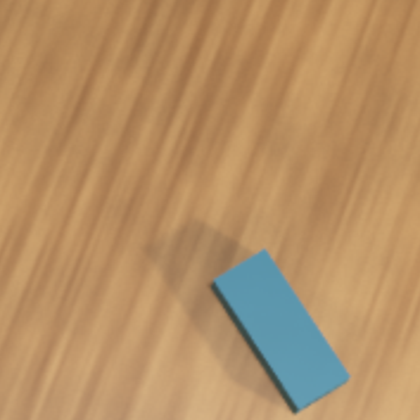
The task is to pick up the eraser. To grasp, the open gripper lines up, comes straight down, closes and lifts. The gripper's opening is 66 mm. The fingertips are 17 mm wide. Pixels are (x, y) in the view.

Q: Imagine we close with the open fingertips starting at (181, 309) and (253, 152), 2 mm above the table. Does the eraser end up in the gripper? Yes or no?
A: No
